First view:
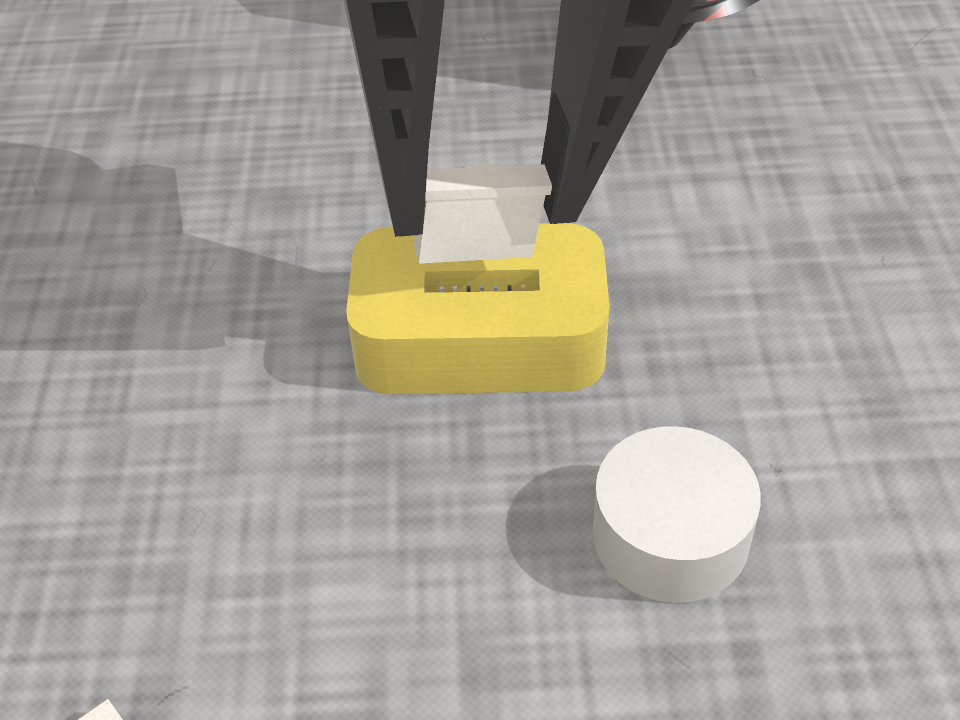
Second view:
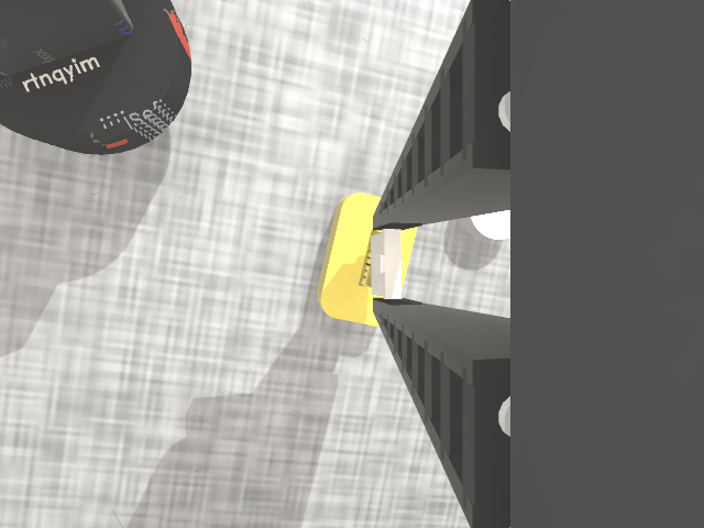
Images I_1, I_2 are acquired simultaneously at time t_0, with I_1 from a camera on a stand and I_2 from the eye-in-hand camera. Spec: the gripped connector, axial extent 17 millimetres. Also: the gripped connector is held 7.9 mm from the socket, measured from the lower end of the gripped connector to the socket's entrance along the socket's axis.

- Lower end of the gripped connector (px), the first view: (472, 251)
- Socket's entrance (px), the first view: (481, 281)
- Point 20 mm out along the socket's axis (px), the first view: (478, 197)
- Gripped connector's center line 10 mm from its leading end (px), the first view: (479, 209)
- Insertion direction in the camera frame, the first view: [0.03, 0.67, 0.75]
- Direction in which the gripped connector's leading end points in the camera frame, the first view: [-0.13, 0.65, 0.75]
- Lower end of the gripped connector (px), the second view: (377, 265)
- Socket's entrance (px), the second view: (372, 259)
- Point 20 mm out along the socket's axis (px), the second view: (385, 265)
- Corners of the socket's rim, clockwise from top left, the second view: (371, 229), (385, 233), (372, 288), (358, 285)
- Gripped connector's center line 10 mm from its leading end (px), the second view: (386, 264)
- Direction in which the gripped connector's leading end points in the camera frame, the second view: [-0.22, 0.04, 0.97]
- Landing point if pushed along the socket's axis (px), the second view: (372, 263)
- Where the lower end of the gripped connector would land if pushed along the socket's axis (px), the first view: (474, 283)

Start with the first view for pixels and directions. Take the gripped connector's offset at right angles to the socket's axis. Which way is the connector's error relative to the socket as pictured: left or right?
Left

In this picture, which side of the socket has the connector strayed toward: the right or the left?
It has strayed toward the left.

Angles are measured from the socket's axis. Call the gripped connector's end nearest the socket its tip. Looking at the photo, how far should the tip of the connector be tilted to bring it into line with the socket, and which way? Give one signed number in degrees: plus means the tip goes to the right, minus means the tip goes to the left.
8.9°

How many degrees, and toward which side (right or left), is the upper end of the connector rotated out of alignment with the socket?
8.9° to the right

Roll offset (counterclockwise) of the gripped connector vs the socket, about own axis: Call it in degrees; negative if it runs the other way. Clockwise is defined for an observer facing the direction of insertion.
12.3

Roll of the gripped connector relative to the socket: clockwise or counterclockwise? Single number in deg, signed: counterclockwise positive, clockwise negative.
12.3
